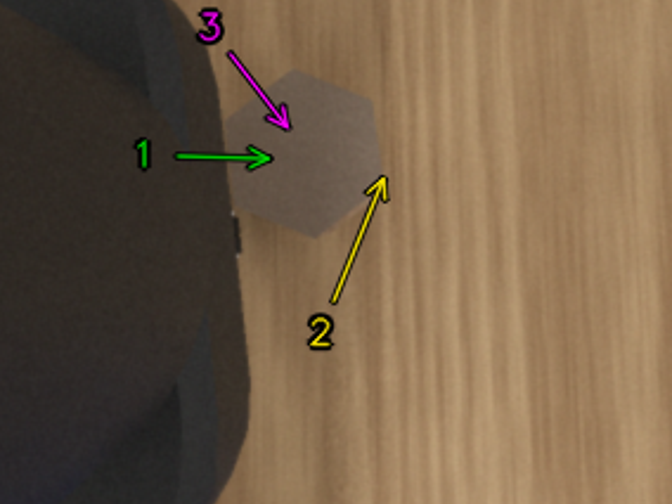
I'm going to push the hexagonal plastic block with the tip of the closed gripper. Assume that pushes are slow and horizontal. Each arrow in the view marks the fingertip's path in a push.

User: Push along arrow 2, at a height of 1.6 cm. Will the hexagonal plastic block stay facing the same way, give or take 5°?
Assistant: No.
